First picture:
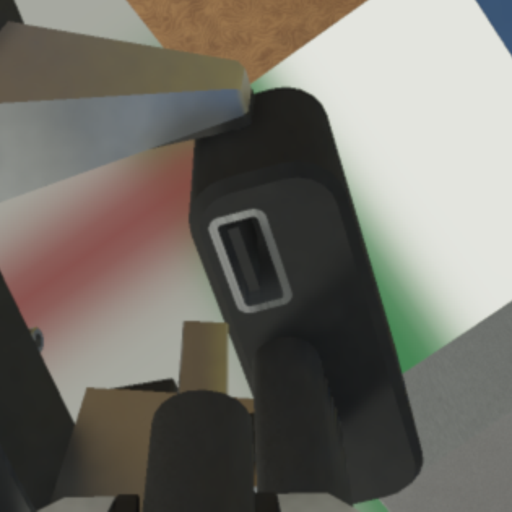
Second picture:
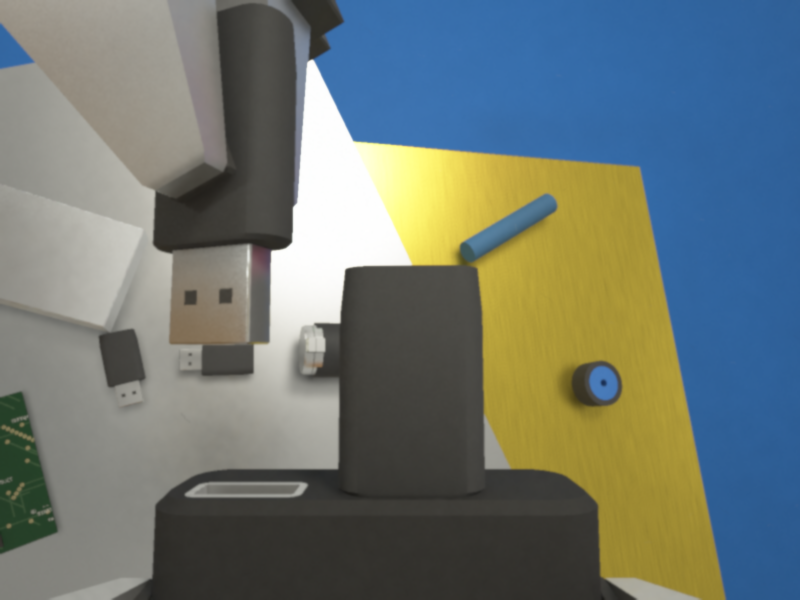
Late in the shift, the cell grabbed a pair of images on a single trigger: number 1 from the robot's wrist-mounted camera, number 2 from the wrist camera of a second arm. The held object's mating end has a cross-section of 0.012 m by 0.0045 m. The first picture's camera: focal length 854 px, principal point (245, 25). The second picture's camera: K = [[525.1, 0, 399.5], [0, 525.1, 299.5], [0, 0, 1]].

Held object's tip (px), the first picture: (201, 367)
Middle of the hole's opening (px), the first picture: (251, 262)
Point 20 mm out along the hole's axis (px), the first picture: (256, 386)
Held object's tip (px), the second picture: (219, 344)
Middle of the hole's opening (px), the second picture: (248, 489)
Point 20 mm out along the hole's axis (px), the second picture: (252, 334)
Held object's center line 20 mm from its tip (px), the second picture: (224, 186)
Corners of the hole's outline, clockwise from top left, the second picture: (191, 495), (206, 484), (300, 484), (293, 495)
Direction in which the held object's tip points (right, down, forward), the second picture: [0.00, 1.00, -0.10]
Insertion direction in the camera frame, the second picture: [0.00, 1.00, -0.10]
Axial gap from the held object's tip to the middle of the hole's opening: 18.6 mm
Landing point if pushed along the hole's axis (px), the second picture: (213, 500)
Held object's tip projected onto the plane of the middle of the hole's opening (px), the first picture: (206, 254)

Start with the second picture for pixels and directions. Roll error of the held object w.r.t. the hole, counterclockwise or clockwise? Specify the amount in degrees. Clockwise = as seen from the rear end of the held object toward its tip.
Clockwise, 21°

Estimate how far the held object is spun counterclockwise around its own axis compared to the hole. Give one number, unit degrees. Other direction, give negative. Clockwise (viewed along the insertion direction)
-21

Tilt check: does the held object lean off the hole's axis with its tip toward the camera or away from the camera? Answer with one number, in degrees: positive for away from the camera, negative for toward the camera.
0

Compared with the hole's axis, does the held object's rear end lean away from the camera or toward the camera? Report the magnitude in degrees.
0°

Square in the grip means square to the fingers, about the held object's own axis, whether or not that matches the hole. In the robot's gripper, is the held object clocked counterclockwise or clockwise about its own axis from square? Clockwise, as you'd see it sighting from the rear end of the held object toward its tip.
Clockwise

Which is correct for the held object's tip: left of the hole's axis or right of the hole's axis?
Left

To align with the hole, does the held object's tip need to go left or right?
Right

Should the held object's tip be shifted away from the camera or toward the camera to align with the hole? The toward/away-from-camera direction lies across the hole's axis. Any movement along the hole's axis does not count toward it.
Away

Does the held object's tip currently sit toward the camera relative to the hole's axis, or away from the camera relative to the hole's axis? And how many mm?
Toward, 3.9 mm
